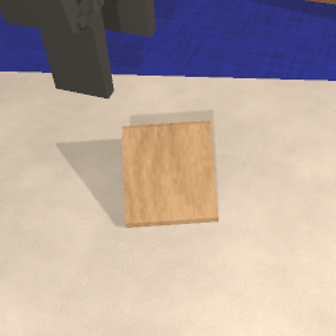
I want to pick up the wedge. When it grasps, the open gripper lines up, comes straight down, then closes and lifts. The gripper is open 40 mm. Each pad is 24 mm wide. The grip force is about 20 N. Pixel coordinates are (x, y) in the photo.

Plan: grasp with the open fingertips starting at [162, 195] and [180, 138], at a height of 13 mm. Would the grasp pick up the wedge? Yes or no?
No
